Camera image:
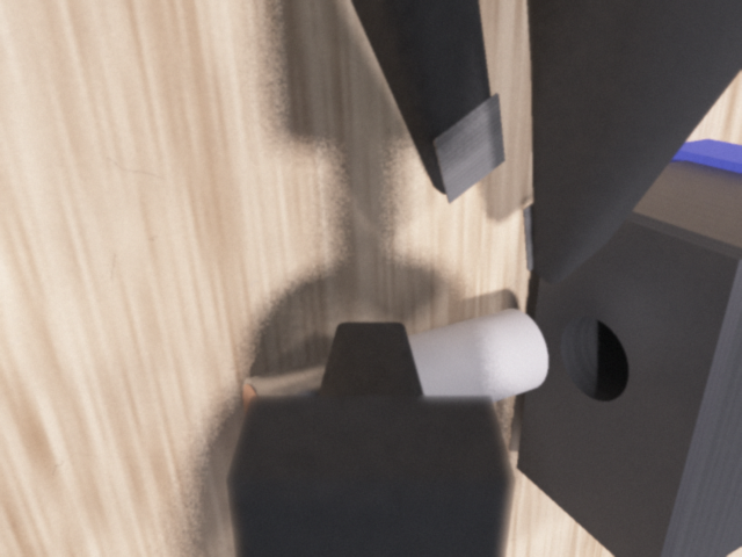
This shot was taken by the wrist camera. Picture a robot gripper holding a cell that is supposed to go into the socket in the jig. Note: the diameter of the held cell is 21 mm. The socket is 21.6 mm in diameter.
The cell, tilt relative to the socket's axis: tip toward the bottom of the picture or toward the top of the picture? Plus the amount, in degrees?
down, 1°

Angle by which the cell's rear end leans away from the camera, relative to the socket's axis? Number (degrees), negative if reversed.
1

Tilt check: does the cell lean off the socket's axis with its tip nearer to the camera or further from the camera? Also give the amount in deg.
nearer, 1°

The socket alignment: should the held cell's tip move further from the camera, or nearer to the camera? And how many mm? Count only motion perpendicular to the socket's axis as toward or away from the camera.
nearer, 9.8 mm
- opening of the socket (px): (592, 359)
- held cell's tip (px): (520, 348)
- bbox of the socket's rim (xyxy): [560, 316, 628, 401]
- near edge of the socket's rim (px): (624, 349)
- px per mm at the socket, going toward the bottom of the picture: 4.1
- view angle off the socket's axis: 47°
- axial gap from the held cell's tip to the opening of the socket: 12.2 mm
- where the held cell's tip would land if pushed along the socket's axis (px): (555, 337)
